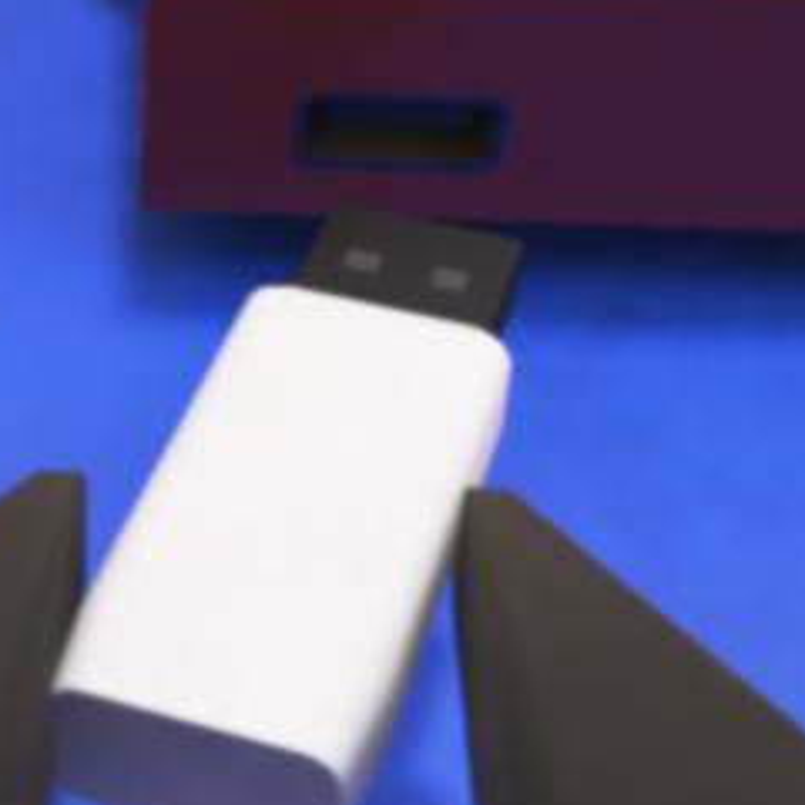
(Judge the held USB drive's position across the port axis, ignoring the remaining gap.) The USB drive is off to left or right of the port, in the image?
Right
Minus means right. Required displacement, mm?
1 mm
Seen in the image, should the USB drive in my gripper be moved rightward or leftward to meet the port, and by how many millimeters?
Leftward, 1 mm
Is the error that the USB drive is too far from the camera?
No
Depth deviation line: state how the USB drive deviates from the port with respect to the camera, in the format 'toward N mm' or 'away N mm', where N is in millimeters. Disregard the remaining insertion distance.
toward 2 mm
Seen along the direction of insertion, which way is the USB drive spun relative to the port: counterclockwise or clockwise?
It's spun counterclockwise.
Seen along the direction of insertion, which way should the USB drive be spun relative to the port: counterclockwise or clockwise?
It should be spun clockwise.
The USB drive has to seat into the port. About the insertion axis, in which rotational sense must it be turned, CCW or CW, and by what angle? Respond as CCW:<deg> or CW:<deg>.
CW:3
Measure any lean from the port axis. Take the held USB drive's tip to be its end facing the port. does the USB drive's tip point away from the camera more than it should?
yes
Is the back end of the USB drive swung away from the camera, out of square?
No
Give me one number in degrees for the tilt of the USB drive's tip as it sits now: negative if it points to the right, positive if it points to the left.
-17°
